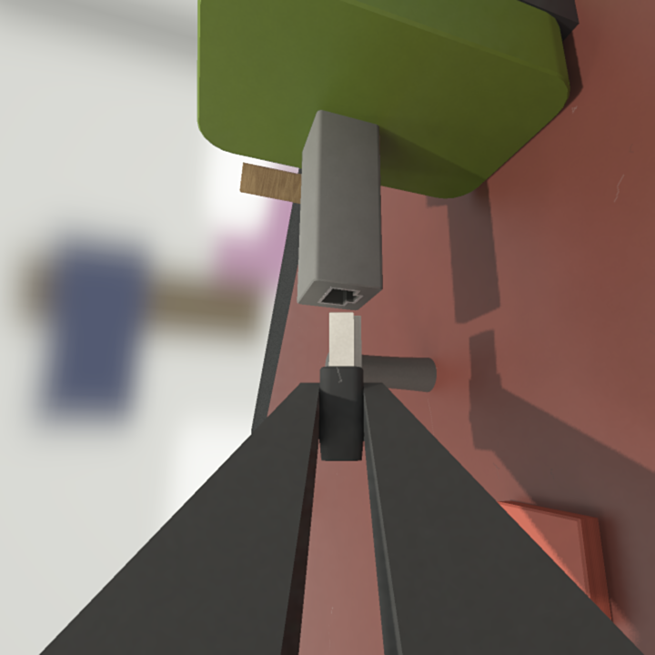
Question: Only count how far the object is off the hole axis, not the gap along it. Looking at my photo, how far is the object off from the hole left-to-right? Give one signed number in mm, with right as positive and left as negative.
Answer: +1.0 mm
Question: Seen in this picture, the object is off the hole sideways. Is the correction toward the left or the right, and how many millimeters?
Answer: Toward the left, 1.0 mm
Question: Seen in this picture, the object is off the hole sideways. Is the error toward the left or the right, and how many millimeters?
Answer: Toward the right, 1.0 mm
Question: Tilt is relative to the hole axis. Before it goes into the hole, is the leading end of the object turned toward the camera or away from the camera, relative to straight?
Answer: toward
